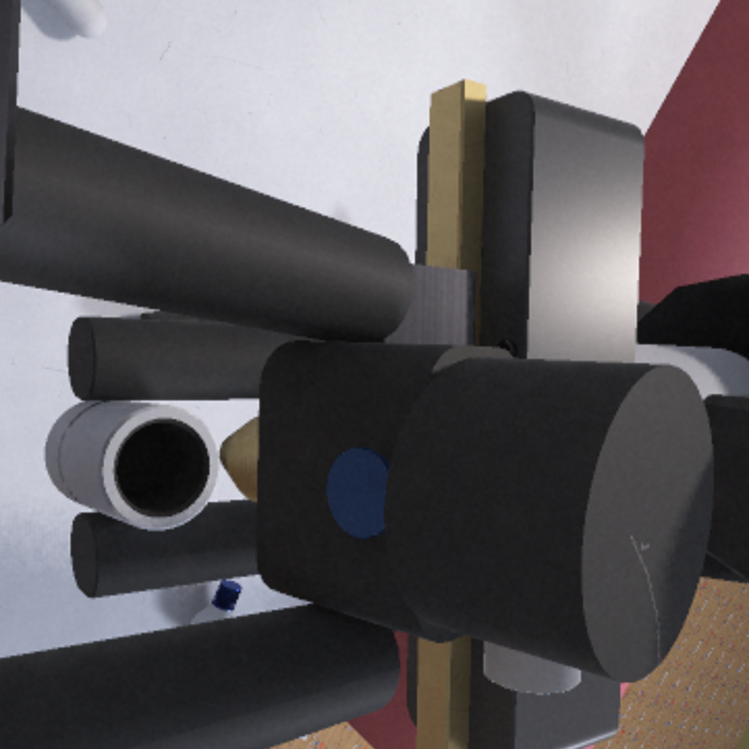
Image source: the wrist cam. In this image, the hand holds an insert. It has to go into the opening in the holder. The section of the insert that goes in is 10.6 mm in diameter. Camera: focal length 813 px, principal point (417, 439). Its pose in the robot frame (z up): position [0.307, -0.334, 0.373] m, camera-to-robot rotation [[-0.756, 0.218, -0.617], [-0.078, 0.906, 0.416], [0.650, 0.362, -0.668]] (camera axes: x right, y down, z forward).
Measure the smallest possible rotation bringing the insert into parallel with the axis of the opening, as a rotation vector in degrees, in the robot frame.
[3, 9, 3]
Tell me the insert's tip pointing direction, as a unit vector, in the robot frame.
[0.18, 0.23, -0.96]
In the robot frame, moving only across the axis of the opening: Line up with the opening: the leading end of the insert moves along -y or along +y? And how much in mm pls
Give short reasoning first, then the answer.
Move down in the image ≈ 3.8 mm, along [0.42, 0.86, 0.27]
Move farther from the camera ≈ -3.3 mm, along [-0.91, 0.41, 0.11]
y: 3.8 × 0.86 + -3.3 × 0.41 = 1.9 mm
Answer: +y, 1.9 mm
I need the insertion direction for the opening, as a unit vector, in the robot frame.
[0.01, 0.29, -0.96]
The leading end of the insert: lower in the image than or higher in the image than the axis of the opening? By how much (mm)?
higher, 3.8 mm
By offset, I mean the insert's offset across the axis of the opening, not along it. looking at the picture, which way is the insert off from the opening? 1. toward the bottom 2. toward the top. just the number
2
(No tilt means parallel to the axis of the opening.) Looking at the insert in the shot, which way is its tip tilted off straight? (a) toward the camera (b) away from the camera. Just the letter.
a
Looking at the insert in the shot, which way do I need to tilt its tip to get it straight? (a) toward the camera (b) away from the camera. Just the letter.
b
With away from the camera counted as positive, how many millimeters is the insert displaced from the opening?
3.3 mm
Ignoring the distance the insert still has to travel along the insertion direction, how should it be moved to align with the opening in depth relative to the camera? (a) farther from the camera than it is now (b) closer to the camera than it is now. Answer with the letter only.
b
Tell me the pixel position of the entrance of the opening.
(163, 468)
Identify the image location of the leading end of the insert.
(234, 452)
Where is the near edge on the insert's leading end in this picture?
(219, 449)
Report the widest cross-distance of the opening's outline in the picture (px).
92 px
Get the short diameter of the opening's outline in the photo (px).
86 px
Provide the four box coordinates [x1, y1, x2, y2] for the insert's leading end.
[219, 434, 248, 471]
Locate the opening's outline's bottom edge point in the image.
(152, 512)
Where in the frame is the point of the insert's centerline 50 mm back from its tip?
(601, 514)
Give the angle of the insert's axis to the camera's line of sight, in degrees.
39°
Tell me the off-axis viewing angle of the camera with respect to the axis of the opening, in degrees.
24°
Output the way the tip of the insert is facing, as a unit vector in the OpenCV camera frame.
[-0.78, -0.10, 0.62]
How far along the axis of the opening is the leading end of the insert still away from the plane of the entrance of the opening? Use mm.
11.5 mm
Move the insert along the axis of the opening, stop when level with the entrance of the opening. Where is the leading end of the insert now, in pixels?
(193, 445)
